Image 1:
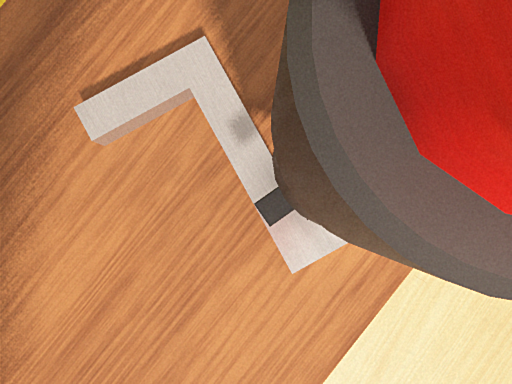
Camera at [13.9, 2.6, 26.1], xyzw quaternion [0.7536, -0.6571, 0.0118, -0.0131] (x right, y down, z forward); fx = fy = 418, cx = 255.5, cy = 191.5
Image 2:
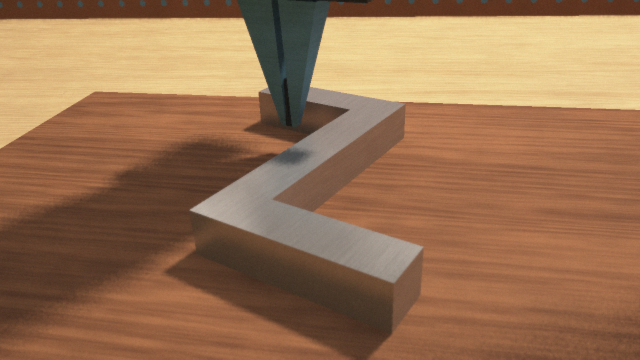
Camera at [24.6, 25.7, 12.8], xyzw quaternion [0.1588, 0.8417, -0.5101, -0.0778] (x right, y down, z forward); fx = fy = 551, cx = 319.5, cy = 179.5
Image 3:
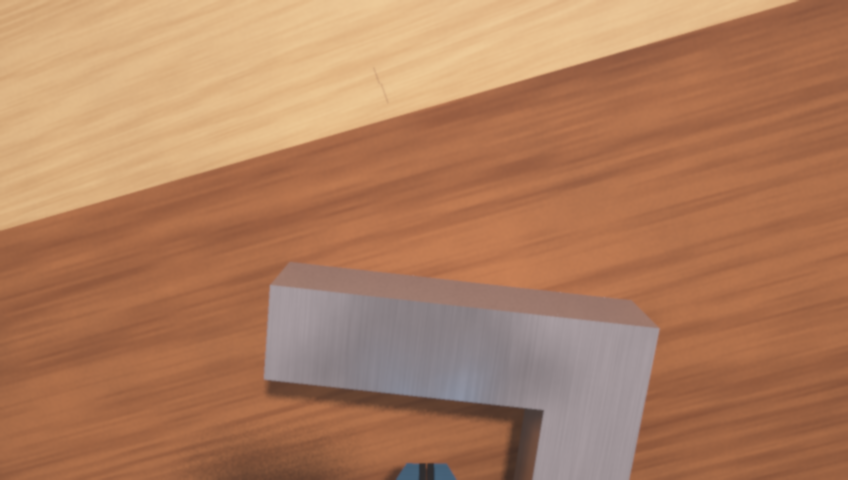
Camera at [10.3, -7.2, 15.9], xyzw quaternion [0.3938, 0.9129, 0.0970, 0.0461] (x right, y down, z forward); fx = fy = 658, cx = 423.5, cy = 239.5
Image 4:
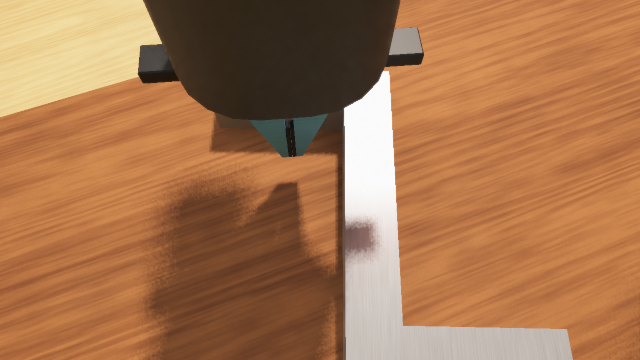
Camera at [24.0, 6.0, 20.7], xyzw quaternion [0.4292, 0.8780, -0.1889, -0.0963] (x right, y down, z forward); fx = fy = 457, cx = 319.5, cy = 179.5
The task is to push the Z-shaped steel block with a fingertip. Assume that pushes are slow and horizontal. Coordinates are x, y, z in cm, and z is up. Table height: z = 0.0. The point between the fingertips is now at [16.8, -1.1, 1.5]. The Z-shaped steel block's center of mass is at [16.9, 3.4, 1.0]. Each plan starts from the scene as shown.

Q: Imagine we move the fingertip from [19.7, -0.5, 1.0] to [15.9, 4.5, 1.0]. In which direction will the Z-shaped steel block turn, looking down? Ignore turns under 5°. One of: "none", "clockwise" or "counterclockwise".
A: none

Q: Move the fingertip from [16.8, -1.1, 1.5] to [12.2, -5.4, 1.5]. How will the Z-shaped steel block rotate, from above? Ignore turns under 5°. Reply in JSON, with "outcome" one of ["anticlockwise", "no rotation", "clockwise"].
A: {"outcome": "clockwise"}

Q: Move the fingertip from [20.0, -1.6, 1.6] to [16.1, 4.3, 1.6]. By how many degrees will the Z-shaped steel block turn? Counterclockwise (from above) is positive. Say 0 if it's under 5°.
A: 0
